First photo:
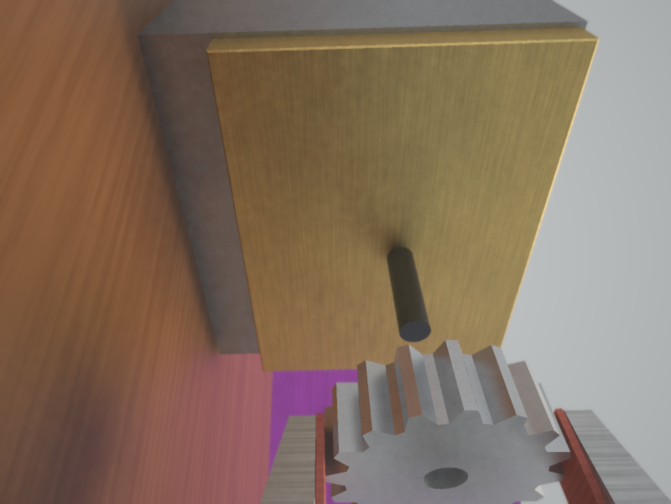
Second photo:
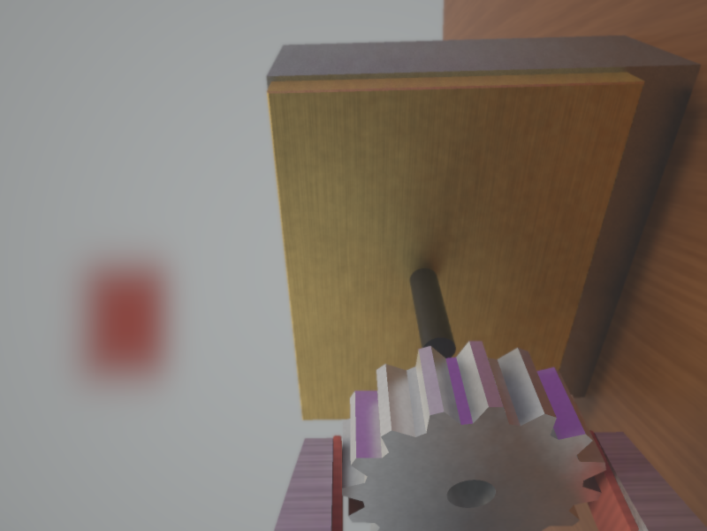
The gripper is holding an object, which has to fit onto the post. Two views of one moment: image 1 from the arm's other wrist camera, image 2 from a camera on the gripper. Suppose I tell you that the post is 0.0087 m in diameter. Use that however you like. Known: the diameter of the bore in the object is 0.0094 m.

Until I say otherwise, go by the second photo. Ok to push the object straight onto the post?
Yes. It's lined up and straight, so push it straight on.
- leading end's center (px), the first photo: (431, 410)
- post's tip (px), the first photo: (415, 331)
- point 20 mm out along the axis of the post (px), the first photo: (427, 394)
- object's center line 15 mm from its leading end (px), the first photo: (444, 473)
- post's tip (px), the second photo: (439, 350)
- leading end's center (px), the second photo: (456, 426)
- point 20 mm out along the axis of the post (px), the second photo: (452, 411)
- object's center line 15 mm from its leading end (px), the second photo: (470, 489)
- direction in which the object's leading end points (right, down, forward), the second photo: [0.00, -0.56, 0.83]
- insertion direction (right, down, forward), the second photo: [0.00, -0.56, 0.83]
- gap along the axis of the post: 24 mm
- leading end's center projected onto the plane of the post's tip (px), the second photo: (439, 349)
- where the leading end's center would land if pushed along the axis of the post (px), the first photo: (415, 332)
